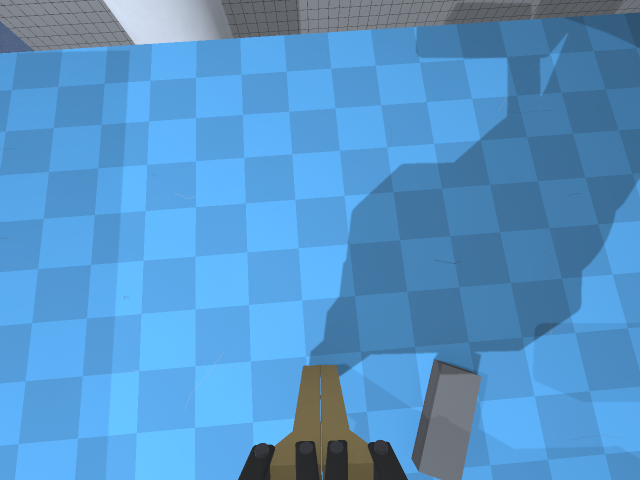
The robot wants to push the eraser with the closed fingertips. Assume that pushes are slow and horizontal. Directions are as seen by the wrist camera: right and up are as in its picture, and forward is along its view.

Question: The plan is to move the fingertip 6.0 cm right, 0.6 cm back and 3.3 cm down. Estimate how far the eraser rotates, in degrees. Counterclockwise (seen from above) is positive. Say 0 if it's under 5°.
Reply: 39
